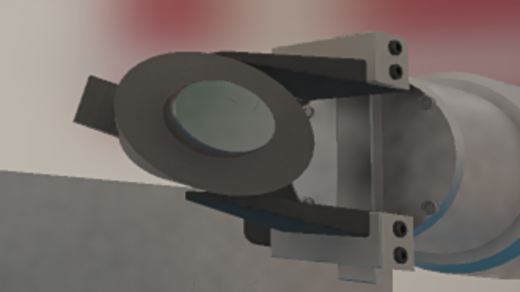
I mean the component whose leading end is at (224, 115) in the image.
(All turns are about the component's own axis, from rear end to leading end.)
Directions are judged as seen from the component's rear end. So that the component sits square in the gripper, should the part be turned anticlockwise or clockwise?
clockwise

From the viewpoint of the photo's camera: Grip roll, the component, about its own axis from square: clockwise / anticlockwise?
clockwise

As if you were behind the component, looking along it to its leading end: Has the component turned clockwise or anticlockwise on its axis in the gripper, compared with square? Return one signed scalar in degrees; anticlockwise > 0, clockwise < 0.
+16

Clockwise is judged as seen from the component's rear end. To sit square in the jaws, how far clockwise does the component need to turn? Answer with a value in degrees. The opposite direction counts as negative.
+16
